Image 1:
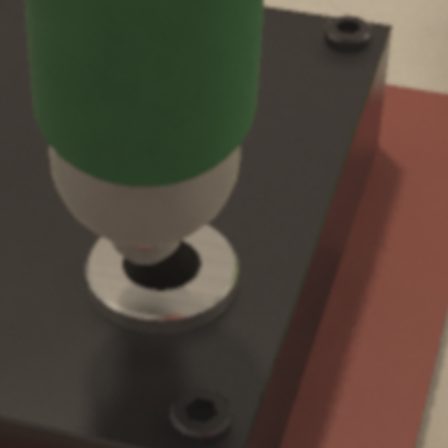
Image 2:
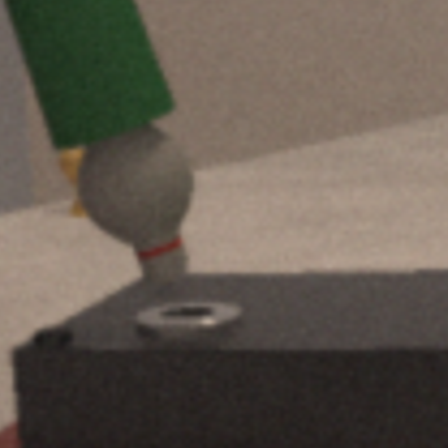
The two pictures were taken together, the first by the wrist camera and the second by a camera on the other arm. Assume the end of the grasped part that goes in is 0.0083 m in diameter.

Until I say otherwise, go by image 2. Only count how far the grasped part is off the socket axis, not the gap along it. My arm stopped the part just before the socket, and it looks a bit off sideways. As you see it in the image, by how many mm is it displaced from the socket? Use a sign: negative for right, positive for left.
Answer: +2.5 mm
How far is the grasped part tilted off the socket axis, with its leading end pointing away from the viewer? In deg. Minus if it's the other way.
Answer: 1
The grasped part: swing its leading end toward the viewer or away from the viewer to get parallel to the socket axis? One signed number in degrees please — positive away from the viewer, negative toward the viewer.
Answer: -1
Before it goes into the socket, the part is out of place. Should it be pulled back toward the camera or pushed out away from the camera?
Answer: Pulled back
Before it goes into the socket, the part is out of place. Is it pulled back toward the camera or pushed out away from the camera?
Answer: Pushed out
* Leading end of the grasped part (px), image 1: (145, 241)
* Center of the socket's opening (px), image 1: (161, 263)
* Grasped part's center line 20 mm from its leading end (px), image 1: (144, 136)
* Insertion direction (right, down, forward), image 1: [0.03, 0.68, 0.73]
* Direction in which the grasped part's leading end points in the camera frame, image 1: [0.00, 0.46, 0.89]
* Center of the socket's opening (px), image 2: (187, 313)
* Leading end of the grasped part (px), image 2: (170, 278)
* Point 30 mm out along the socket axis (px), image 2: (175, 136)
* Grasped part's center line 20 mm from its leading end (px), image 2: (129, 168)
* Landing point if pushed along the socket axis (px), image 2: (172, 312)
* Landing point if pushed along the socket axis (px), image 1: (146, 278)
